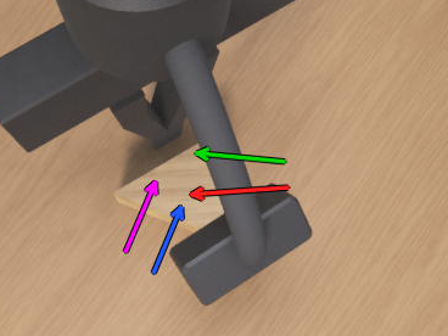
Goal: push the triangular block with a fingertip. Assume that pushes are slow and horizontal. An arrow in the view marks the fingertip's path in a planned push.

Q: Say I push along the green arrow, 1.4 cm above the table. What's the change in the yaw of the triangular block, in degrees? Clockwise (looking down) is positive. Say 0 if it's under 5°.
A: -34
